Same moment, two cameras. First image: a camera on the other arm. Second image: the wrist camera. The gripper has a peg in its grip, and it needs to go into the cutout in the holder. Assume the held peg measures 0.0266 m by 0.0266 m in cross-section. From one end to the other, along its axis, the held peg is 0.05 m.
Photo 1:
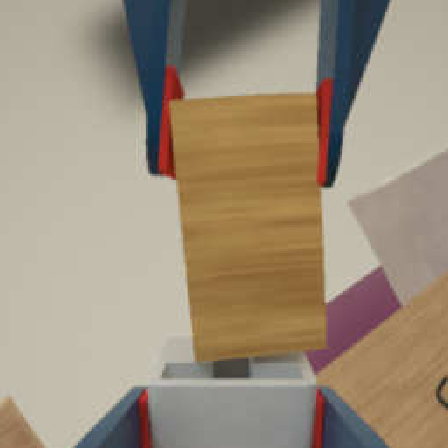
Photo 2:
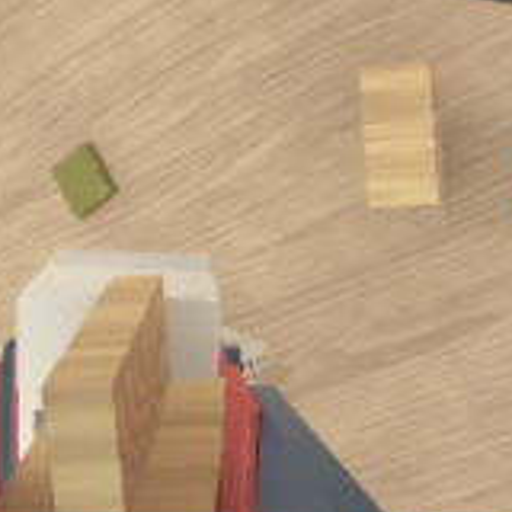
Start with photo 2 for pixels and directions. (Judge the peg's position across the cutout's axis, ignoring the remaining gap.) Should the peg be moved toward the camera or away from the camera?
away from the camera
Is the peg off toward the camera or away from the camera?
toward the camera
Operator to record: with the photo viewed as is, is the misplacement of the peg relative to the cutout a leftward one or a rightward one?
Rightward
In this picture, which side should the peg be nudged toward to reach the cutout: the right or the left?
It should be nudged toward the left.
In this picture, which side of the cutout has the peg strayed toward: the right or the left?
It has strayed toward the right.
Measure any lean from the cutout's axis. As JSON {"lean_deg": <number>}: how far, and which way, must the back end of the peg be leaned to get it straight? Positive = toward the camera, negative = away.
{"lean_deg": 4}
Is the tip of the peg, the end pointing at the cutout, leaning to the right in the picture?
Yes
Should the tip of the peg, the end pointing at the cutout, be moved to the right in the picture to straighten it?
No
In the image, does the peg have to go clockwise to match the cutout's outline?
Yes.
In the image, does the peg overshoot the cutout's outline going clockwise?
No.
